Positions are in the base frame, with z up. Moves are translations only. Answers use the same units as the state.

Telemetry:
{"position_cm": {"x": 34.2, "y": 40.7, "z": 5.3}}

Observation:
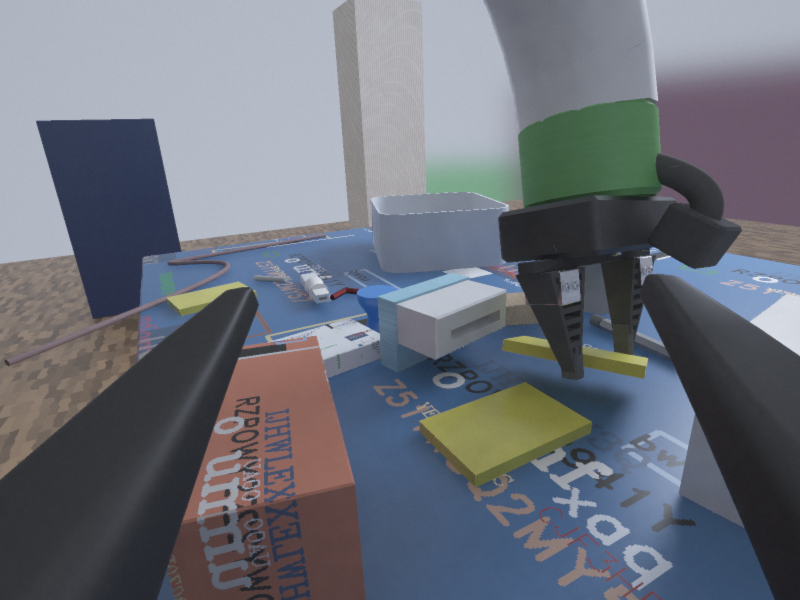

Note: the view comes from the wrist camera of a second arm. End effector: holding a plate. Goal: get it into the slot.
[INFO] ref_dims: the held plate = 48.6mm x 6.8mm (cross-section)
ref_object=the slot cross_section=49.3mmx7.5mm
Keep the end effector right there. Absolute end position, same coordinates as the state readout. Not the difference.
{"x": 34.2, "y": 40.7, "z": 5.3}
